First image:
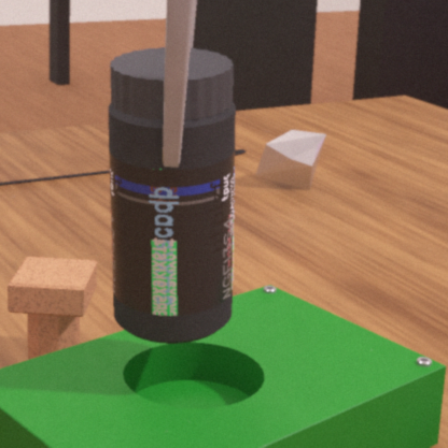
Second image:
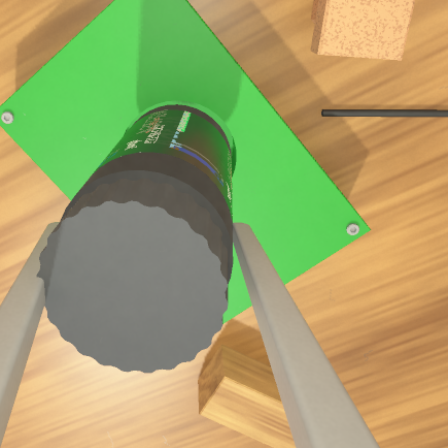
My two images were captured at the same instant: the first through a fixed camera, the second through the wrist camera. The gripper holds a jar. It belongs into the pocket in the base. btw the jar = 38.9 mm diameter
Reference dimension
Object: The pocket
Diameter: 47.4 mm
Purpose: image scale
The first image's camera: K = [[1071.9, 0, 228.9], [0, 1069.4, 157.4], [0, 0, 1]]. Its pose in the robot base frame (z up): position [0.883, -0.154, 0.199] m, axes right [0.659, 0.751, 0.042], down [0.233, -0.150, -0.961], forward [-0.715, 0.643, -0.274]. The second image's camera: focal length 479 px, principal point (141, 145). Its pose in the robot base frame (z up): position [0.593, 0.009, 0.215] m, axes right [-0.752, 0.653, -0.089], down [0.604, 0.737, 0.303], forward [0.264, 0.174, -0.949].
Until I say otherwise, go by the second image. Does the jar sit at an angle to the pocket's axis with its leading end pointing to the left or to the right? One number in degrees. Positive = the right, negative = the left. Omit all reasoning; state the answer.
5

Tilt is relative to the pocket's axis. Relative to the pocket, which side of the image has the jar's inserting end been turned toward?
Right

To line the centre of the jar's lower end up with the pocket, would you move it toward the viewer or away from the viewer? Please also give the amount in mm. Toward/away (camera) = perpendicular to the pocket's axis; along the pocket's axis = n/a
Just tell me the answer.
Away, 7.6 mm

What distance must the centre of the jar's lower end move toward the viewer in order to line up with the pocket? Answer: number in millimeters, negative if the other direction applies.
-7.6

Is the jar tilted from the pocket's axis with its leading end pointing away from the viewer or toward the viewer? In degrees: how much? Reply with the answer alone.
Away, 1°

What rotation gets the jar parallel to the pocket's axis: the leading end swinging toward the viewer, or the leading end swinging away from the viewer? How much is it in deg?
Toward, 1°
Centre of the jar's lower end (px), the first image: (173, 316)
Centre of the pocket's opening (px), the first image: (193, 373)
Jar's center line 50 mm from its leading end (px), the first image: (172, 175)
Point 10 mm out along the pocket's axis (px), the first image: (194, 346)
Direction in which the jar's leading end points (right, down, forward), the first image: [-0.01, 0.93, 0.35]
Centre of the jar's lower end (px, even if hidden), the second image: (176, 156)
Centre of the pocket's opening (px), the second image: (177, 157)
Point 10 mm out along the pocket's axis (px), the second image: (176, 166)
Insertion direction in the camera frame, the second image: [0.09, -0.30, 0.95]
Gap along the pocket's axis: 20.5 mm
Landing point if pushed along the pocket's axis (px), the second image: (177, 139)
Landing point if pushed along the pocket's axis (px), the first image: (171, 372)

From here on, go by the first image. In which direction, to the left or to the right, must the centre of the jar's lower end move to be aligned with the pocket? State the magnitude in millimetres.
Right, 7.6 mm

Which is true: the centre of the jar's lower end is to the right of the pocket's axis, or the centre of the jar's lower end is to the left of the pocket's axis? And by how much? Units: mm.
Left, 7.6 mm
